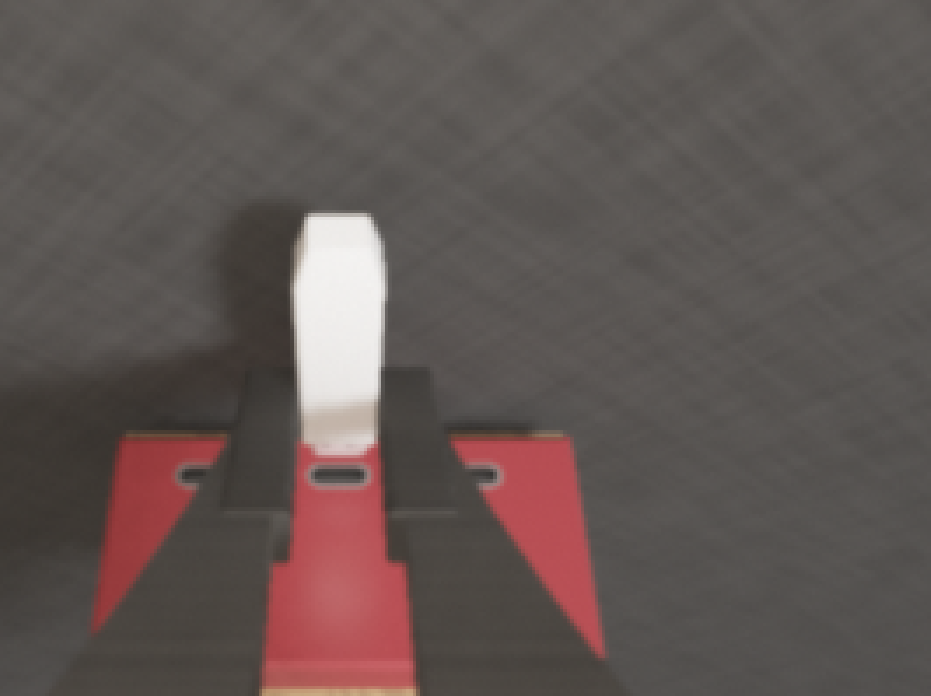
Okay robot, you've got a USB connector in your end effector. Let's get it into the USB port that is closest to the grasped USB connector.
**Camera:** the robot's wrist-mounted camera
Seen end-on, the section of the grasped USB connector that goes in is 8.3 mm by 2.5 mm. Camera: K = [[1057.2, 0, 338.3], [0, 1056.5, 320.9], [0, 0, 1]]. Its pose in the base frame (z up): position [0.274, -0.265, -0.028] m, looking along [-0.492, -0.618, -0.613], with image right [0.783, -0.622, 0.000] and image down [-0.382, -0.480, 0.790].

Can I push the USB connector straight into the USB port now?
Yes. It's lined up and straight, so slide it straight in.
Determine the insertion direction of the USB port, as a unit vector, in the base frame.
[-0.62, -0.78, 0.00]
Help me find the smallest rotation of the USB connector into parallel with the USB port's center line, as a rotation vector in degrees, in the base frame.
[0, 0, 0]
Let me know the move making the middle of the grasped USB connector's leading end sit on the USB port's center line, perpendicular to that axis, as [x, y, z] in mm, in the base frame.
[0.0, 0.0, 0.1]
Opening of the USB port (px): (339, 475)
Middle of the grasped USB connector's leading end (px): (338, 448)
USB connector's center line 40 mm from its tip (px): (338, 281)
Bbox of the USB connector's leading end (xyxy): [312, 440, 365, 455]
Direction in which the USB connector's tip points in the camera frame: [0.00, 0.61, 0.80]
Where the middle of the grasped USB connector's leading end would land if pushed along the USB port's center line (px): (338, 474)
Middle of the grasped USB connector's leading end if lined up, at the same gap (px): (339, 448)
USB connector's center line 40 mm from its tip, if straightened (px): (338, 278)
